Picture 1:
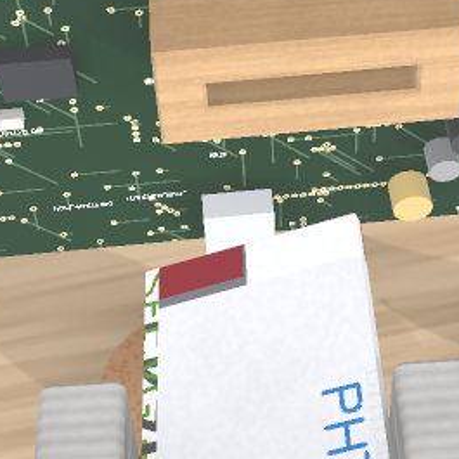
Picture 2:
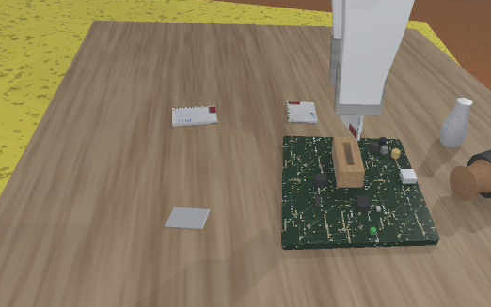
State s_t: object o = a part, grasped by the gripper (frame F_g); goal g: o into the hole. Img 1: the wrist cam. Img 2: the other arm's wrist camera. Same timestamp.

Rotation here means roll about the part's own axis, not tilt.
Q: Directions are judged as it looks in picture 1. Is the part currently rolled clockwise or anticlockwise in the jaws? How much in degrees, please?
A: Anticlockwise, 19°

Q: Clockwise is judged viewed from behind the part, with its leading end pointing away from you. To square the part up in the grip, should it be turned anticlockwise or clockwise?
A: Clockwise
